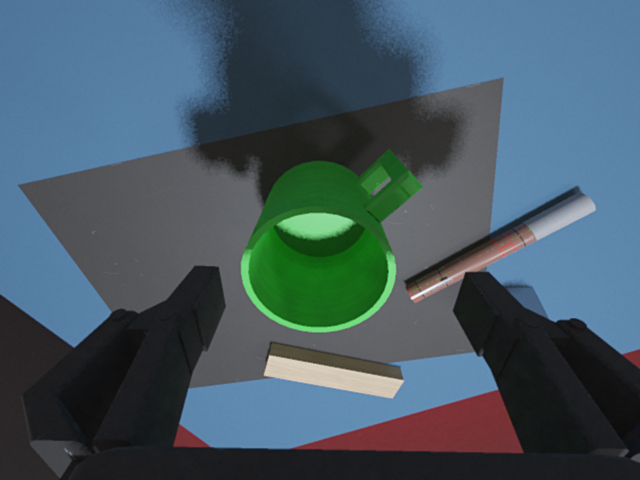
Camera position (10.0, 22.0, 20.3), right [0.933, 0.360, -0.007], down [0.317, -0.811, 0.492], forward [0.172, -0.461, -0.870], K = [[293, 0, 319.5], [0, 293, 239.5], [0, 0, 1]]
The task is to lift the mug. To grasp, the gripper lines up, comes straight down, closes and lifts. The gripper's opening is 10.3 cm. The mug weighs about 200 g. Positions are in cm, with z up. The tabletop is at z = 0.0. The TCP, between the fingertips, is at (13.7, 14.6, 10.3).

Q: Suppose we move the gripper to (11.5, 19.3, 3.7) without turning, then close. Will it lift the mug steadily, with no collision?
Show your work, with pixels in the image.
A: Open fingertips: (236, 136) and (424, 141)
Their height above the table: 3.7 cm
Way in: clear.
The fingers overlap it by 3.1 cm from their tips.
They only catch its edge, so the first finger pushes it aside.
Answer: No.
